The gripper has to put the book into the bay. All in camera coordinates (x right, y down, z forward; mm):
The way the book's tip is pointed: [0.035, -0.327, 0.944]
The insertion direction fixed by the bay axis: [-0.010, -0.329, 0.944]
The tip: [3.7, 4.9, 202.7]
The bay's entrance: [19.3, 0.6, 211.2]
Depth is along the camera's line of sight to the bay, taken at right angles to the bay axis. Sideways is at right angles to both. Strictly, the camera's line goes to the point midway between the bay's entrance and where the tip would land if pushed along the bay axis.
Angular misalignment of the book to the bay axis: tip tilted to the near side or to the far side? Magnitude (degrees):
1° to the far side
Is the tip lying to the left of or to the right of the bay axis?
left
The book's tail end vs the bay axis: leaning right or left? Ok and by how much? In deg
3° left
